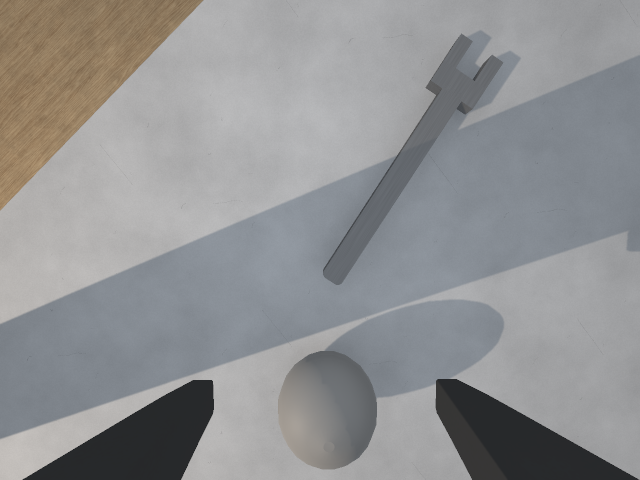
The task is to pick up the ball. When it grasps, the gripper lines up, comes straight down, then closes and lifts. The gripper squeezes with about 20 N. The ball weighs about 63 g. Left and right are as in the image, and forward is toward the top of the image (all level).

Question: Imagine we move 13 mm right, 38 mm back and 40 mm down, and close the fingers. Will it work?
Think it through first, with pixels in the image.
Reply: Open fingertips: (267, 412) and (425, 411)
Their height above the table: 37 mm
Way in: clear.
The fingers overlap it by 22 mm from their tips.
Width at the pads: 55 mm
Once gripped, the pads press on it about 10° from head-on.
Weight: about 63 g
Center of mass: (327, 404), 1 mm horizontally from the middle of where it's gripped
The pads can hold that.
Answer: Yes
